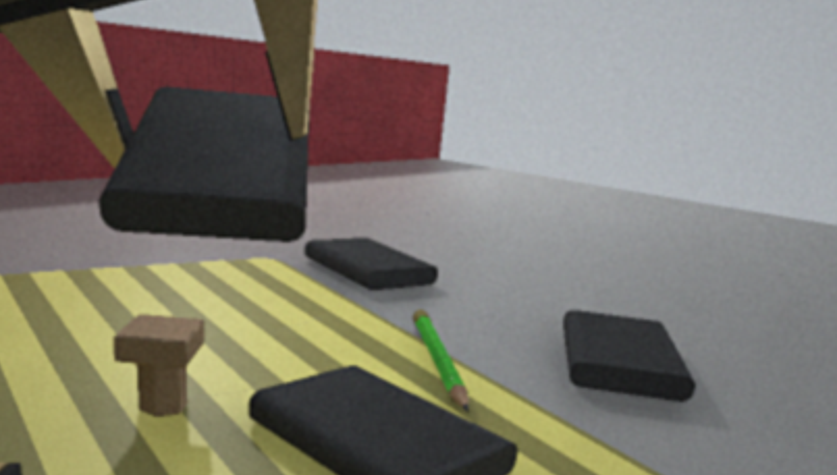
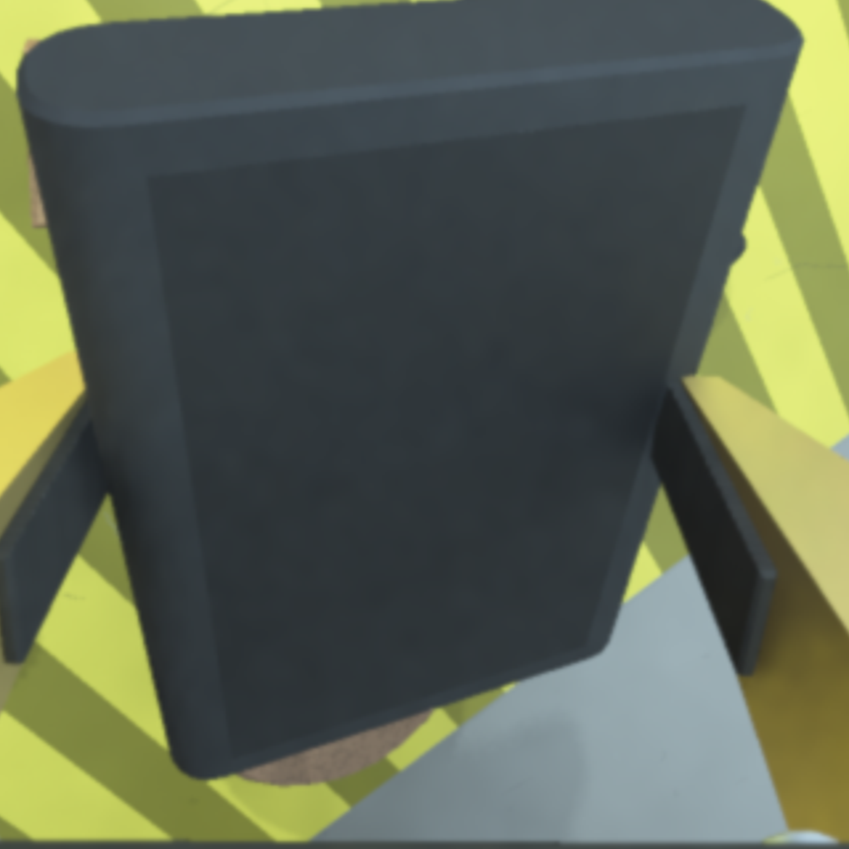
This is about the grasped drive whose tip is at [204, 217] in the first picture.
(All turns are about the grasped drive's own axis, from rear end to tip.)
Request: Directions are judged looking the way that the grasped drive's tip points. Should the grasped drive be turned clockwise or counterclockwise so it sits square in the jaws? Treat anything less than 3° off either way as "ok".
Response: clockwise
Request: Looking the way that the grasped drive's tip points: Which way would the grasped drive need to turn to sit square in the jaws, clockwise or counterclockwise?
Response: clockwise
